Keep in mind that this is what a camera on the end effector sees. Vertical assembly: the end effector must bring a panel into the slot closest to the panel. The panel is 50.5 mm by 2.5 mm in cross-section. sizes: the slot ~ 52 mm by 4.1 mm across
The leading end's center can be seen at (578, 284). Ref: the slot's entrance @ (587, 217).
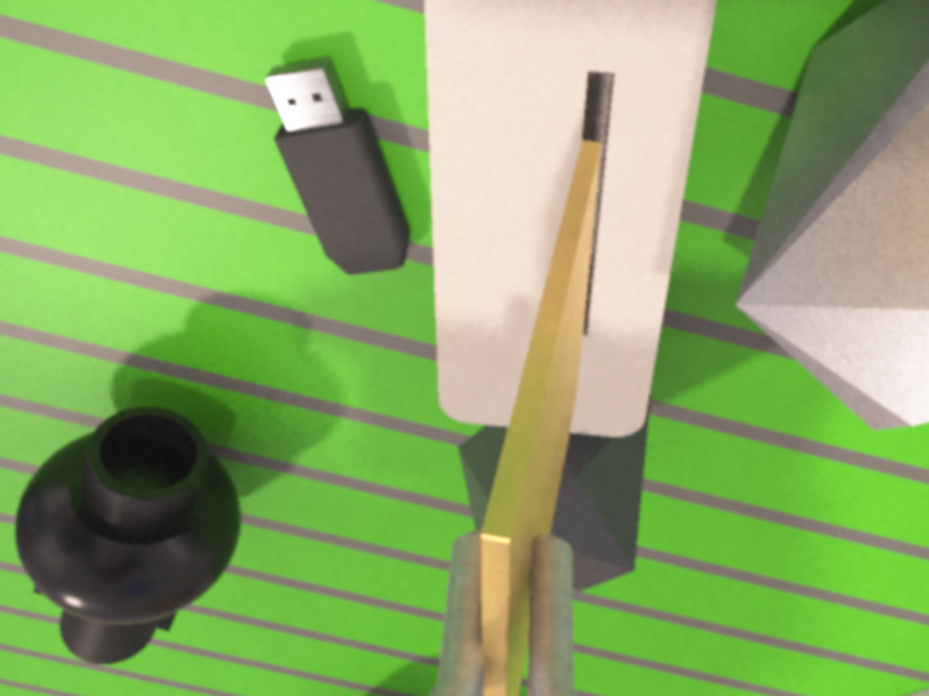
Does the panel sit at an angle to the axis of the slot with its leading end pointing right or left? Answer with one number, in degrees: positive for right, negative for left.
5
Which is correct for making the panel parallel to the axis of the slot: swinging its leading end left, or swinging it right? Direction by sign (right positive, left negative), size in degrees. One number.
-5
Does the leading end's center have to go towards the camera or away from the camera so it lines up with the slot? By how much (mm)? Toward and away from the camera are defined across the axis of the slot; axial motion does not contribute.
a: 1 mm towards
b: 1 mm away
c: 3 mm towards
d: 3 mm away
b
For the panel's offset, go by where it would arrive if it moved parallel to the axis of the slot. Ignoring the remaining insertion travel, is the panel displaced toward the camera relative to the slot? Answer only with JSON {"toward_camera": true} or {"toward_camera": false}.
{"toward_camera": true}
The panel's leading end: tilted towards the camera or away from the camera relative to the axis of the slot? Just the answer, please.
Towards
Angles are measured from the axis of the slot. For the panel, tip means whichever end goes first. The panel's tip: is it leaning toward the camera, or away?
toward
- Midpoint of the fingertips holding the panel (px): (511, 554)
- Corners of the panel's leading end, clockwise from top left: (582, 139), (601, 141), (576, 397), (561, 394)
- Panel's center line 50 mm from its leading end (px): (513, 585)
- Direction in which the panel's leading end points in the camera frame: [0.19, -0.67, 0.72]
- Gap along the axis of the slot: 19 mm
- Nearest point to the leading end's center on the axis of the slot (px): (582, 290)
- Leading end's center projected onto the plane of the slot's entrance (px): (584, 211)
